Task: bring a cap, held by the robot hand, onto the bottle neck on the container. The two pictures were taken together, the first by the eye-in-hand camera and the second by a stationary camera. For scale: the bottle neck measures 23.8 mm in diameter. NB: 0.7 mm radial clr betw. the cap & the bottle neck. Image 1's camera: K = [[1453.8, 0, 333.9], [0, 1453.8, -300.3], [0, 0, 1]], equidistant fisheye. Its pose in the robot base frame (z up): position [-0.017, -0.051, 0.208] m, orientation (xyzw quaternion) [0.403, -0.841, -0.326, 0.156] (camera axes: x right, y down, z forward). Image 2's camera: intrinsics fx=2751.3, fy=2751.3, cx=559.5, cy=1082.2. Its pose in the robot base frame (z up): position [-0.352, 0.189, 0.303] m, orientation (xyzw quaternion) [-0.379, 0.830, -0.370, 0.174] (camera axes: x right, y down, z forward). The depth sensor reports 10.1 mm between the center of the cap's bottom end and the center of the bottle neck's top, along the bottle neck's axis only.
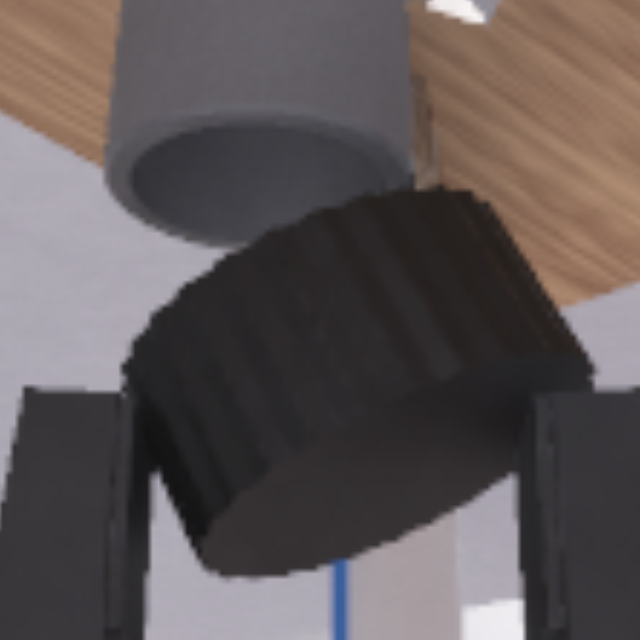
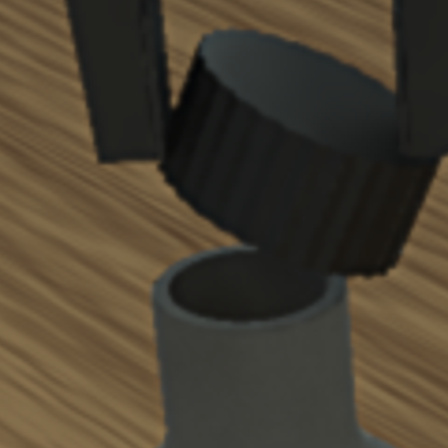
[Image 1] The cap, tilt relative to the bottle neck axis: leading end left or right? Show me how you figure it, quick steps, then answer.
Leading end at (315, 315)
10 mm back along its center line: (376, 426)
If it were straight, that would be at (315, 441)
The difference has a component of 60.7 px right
At about 14.4 px/mm, that's 60.7 / 14.4 = 4.2 mm
Its back end leans asin(4.2 / 10) = 25° that way, so its leading end points left
Answer: left
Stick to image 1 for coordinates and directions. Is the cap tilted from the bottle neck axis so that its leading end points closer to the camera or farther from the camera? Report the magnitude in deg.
4 degrees farther
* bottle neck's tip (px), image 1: (257, 188)
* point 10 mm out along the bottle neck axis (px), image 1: (254, 307)
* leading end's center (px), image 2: (279, 208)
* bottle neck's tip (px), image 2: (249, 285)
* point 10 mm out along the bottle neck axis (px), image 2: (241, 205)
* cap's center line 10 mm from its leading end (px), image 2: (310, 130)
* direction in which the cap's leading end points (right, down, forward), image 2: [-0.41, 0.72, 0.55]
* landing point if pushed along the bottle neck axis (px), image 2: (285, 288)
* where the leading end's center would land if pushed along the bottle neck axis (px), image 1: (316, 196)
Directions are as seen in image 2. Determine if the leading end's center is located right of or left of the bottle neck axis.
right
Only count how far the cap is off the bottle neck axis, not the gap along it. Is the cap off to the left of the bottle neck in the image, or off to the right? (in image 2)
It's off to the right.
